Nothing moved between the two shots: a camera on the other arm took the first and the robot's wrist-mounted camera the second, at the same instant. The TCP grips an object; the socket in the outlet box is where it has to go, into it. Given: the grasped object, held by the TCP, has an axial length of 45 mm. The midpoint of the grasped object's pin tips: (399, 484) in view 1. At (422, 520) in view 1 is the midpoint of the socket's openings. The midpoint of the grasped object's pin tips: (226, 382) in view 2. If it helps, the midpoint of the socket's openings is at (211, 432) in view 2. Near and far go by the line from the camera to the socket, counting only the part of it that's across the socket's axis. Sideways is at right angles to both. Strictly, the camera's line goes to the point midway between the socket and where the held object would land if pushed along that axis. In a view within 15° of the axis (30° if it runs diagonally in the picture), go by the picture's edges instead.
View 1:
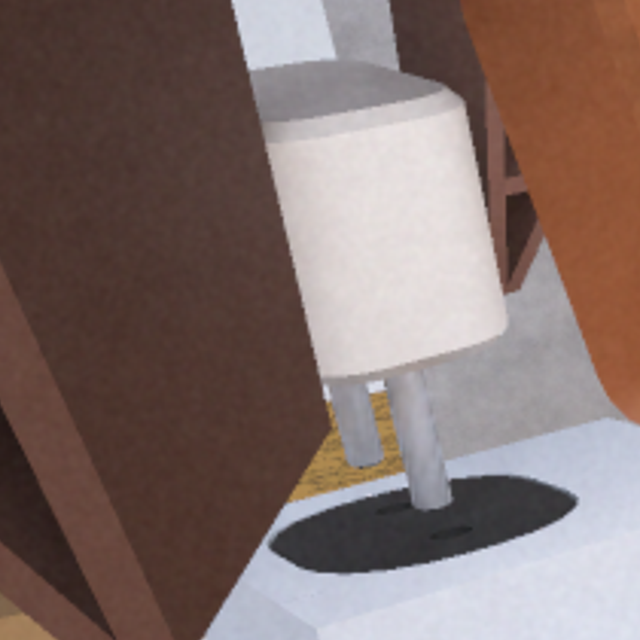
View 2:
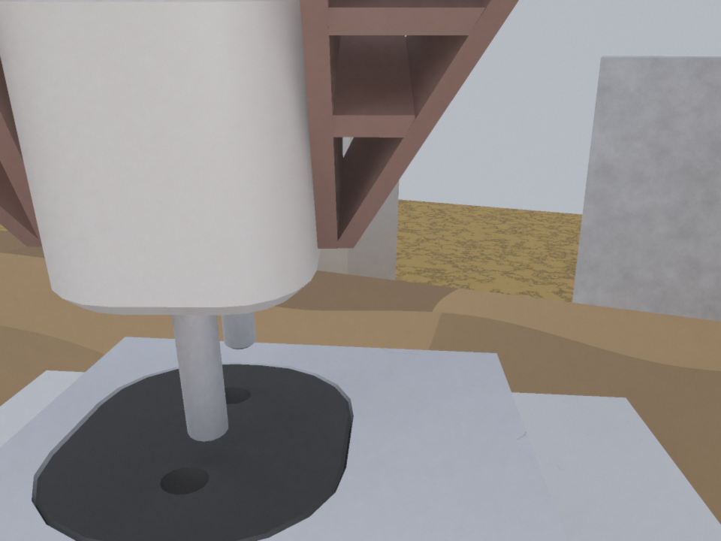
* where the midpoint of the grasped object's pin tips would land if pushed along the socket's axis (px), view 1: (407, 511)
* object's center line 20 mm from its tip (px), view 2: (210, 230)
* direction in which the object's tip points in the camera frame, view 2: [0.00, 0.91, 0.41]
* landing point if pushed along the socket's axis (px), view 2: (227, 408)
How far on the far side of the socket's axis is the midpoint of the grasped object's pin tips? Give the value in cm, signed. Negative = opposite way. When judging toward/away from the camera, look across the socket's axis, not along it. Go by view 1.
0.6
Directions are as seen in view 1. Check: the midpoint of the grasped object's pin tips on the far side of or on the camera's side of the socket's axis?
far side
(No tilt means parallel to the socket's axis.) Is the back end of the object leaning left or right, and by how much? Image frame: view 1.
Right, 2°
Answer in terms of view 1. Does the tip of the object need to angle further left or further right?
Further right
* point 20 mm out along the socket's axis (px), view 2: (204, 265)
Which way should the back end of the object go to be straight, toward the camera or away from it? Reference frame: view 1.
Away from the camera, by 9°.
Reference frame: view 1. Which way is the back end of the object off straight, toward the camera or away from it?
Toward the camera, by 9°.
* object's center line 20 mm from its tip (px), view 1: (359, 320)
